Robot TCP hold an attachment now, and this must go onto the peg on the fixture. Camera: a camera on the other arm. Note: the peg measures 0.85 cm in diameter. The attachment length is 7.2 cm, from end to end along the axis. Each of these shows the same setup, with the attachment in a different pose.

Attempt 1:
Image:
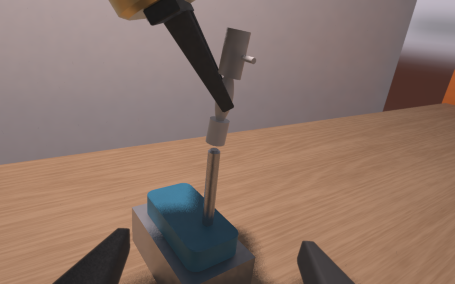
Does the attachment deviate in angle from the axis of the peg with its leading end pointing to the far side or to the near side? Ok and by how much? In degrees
1 deg to the near side
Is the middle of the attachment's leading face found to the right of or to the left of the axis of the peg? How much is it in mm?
0.0 mm
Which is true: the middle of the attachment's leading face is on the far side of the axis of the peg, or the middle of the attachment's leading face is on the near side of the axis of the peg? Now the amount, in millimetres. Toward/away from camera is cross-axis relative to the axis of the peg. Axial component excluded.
0.0 mm
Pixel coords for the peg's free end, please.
x=214, y=149
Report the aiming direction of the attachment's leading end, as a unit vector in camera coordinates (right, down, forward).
[-0.21, 0.92, 0.34]

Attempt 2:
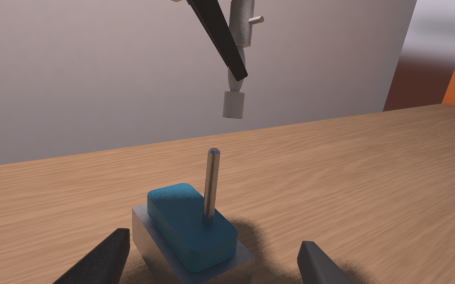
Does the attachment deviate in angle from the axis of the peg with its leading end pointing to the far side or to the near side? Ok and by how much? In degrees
14 deg to the near side
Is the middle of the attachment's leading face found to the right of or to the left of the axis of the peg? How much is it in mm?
9.6 mm right
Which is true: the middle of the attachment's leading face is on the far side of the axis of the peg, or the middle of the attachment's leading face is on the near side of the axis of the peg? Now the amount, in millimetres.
0.3 mm to the near side
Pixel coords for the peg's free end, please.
x=214, y=149
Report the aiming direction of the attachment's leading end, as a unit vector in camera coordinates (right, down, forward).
[-0.08, 0.99, 0.13]

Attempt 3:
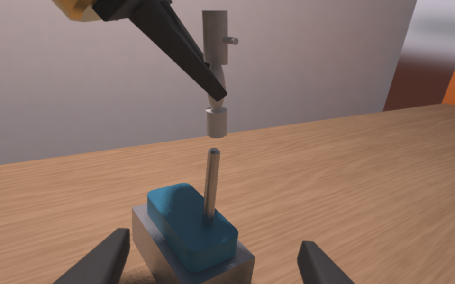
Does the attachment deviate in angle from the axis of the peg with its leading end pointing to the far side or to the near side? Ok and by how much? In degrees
3 deg to the far side
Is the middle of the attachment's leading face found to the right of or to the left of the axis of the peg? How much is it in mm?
0.7 mm right
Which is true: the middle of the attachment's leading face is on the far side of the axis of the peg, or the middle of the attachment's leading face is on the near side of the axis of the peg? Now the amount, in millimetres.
6.5 mm to the near side
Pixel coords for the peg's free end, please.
x=214, y=149
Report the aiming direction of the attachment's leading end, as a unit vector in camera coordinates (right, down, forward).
[0.00, 0.91, 0.42]

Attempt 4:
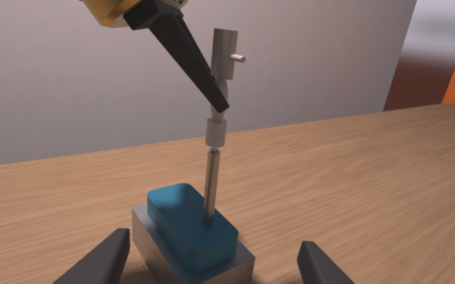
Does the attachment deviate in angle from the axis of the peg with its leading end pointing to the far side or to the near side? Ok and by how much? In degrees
0 deg
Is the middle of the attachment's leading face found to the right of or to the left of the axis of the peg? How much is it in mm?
0.0 mm
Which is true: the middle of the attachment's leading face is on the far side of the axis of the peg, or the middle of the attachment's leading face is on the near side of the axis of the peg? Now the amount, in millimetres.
0.0 mm
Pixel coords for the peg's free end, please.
x=214, y=149
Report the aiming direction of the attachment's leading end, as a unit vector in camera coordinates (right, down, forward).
[-0.10, 0.92, 0.37]
